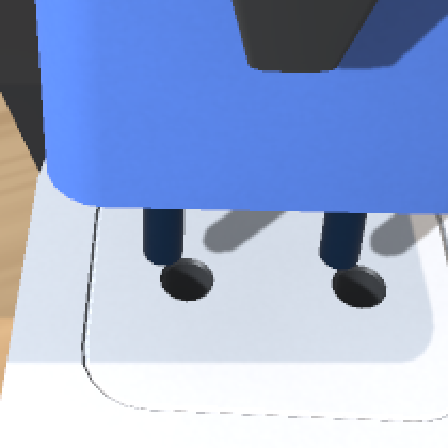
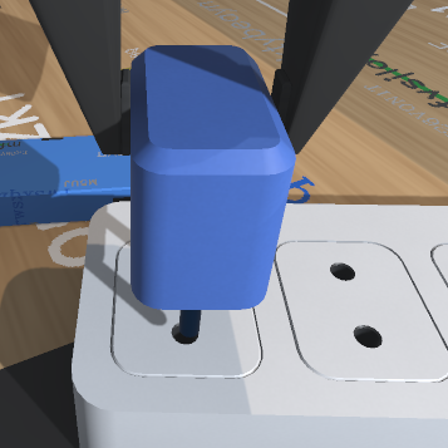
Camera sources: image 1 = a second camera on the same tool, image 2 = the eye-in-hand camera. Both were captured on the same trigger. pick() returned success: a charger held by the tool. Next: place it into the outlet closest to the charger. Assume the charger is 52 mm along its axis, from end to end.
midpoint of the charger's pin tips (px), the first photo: [250, 255]
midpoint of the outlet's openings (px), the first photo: [272, 282]
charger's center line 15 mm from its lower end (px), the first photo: [259, 155]
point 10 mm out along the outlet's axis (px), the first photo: [279, 221]
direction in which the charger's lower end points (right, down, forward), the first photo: [0.00, 0.81, 0.59]
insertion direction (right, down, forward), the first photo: [0.00, 0.81, 0.59]
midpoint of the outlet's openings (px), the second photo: [182, 298]
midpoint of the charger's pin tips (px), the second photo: [185, 294]
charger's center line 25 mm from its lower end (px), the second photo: [192, 211]
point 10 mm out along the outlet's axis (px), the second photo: [185, 269]
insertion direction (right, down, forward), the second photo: [0.00, 0.81, 0.59]
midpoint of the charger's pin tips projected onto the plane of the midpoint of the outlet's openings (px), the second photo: [184, 308]
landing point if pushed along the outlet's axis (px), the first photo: [248, 283]
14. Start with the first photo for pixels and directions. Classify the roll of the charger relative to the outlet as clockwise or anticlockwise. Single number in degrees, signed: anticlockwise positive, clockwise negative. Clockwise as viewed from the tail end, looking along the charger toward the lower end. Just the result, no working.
+1
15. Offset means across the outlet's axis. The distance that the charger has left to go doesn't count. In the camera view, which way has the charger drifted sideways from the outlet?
To the left
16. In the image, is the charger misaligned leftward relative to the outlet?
Yes
